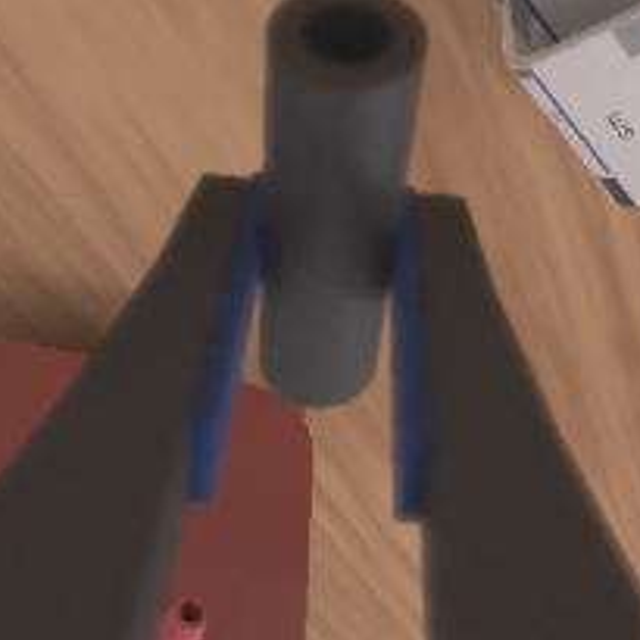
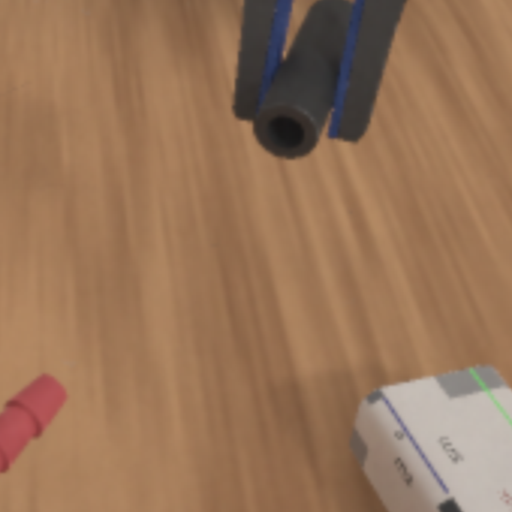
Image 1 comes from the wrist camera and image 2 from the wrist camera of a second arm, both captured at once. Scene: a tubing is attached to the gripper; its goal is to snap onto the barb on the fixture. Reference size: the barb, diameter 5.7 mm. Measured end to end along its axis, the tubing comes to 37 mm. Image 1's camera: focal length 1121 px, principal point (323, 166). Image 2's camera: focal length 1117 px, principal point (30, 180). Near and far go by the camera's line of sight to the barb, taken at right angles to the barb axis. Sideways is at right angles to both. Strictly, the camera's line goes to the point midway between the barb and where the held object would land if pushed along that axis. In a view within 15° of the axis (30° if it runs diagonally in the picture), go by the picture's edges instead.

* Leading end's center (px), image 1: (318, 358)
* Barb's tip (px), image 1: (191, 611)
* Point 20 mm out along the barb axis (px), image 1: (225, 549)
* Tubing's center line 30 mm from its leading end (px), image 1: (340, 114)
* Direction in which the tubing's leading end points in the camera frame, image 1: [-0.05, 0.68, 0.73]
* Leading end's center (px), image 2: (285, 132)
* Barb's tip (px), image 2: (52, 388)
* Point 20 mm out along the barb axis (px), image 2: (142, 296)
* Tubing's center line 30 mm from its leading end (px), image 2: (326, 41)
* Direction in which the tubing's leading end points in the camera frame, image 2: [-0.40, 0.57, -0.72]
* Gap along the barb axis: 63.5 mm
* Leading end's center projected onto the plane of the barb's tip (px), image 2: (42, 377)
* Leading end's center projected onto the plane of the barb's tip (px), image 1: (178, 618)
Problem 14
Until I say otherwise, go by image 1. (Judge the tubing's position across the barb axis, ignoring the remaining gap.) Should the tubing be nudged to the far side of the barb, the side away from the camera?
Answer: Yes
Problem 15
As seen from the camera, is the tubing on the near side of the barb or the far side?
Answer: near
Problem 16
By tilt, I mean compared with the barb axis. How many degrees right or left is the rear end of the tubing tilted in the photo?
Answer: 13° left.
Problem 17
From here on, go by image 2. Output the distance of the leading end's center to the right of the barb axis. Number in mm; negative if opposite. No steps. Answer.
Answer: -1.8
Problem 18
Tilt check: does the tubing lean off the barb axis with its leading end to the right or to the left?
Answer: Right
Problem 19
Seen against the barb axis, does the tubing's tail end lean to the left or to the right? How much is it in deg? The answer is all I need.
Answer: Left, 12°
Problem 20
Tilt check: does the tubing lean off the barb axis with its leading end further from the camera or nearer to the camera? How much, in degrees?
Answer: Nearer, 7°
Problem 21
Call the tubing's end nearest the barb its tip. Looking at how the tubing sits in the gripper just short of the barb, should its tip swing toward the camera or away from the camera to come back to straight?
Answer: Its tip should swing 7° away from the camera.
